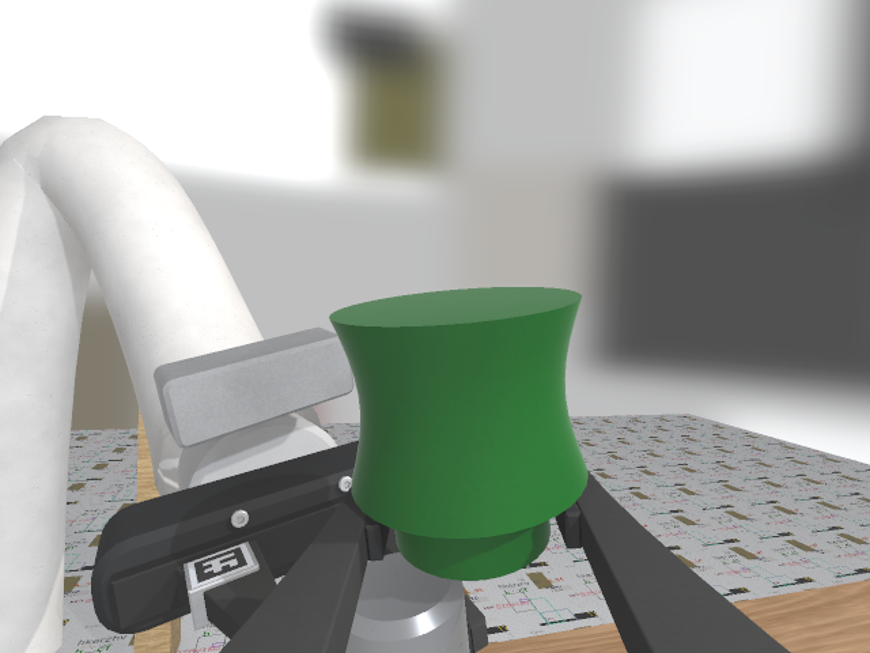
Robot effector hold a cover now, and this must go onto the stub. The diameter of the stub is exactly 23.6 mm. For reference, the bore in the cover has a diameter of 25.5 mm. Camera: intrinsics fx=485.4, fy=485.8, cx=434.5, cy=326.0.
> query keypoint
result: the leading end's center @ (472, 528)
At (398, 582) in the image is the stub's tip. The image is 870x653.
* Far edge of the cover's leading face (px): (462, 490)
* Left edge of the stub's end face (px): (345, 589)
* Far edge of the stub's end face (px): (399, 552)
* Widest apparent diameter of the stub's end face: 108 px
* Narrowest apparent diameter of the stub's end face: 67 px
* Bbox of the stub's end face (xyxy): [345, 551, 451, 620]
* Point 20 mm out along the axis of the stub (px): (386, 479)
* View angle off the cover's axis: 57.0 deg
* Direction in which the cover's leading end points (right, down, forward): [0.09, 0.98, 0.18]
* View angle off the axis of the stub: 56.3 deg
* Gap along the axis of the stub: 0.87 cm
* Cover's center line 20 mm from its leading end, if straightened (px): (462, 423)
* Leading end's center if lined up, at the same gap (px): (393, 538)
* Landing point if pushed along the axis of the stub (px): (476, 572)
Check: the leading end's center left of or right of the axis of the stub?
Right
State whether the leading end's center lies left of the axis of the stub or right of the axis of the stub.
Right
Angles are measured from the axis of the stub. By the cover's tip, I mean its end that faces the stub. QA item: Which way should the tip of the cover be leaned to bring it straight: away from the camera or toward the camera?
The tip should be leaned 3.6° toward the camera.
